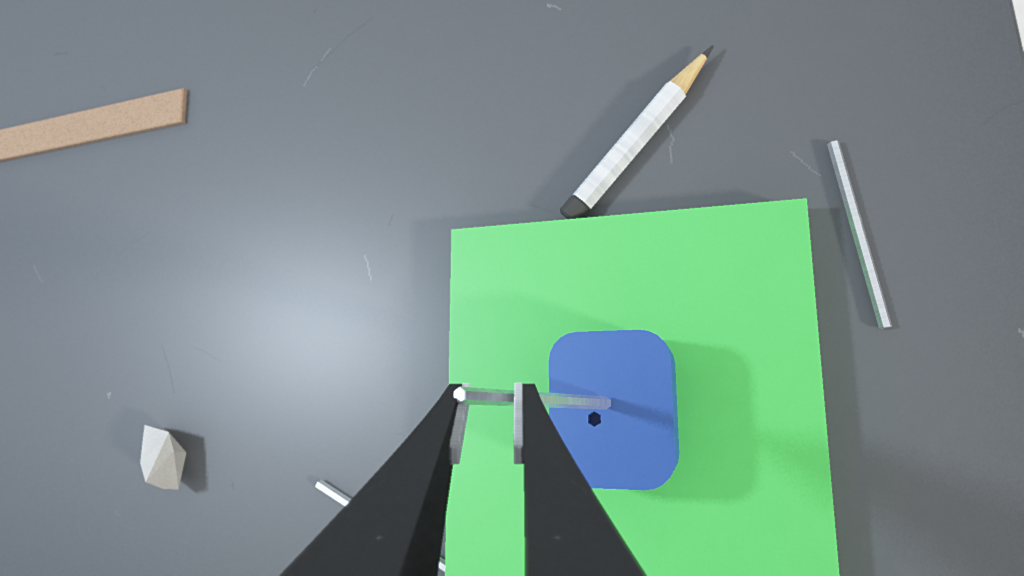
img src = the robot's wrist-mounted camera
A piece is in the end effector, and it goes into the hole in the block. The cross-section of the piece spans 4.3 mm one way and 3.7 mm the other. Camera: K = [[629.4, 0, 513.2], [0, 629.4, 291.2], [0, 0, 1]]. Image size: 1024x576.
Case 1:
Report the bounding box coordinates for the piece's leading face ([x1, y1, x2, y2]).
[601, 396, 611, 409]
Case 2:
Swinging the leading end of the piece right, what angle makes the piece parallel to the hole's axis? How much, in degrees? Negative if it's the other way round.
-20
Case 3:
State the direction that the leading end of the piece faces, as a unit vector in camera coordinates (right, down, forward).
[0.61, 0.16, 0.78]
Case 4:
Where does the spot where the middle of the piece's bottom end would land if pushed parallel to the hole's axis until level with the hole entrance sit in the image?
(607, 403)
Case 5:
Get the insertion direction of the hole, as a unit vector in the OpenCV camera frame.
[0.30, 0.17, 0.94]
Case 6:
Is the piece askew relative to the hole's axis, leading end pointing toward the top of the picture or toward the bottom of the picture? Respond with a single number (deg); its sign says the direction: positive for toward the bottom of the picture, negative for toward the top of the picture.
1
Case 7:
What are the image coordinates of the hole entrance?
(594, 418)
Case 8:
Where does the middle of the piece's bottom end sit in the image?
(606, 403)
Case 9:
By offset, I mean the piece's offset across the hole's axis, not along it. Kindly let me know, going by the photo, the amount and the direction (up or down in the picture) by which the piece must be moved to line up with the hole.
Down, 5 mm
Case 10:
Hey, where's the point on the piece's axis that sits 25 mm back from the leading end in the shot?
(565, 400)
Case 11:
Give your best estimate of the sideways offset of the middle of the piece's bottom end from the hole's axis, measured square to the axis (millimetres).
7
